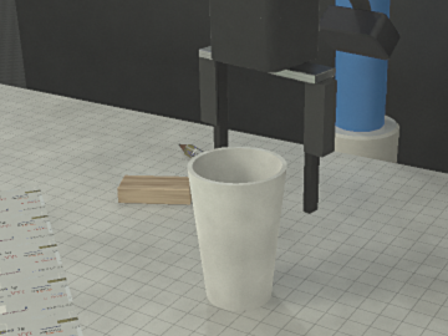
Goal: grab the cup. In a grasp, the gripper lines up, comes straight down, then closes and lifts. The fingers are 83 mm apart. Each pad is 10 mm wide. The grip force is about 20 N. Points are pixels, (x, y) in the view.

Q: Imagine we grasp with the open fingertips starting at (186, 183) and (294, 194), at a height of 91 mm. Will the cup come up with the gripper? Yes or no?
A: Yes
